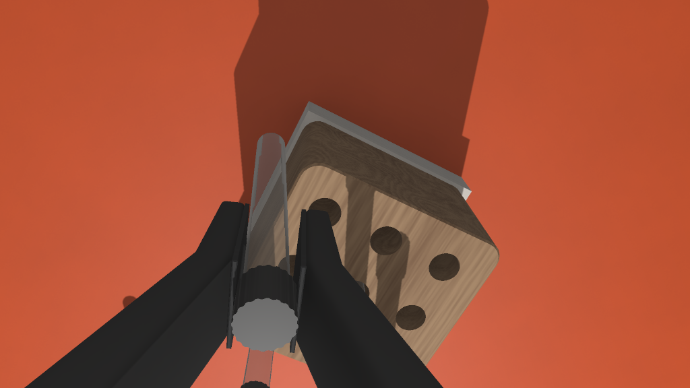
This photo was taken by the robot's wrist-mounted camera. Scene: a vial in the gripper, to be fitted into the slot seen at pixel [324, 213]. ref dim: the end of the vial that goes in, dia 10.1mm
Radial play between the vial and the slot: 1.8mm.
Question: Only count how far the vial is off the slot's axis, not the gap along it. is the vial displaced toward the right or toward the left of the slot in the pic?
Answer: toward the left
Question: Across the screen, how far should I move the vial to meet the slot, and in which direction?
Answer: 22 mm to the right
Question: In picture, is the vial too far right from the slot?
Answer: No
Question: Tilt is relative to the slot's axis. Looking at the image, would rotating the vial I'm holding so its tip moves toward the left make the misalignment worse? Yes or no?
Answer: Yes
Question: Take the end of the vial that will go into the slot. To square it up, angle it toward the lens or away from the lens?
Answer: Away from the lens
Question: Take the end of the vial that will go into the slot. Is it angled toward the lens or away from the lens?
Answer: Toward the lens
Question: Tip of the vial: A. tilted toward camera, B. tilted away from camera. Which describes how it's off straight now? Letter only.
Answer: A
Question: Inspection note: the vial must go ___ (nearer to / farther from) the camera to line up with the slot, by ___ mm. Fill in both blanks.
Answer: Farther from, 31 mm
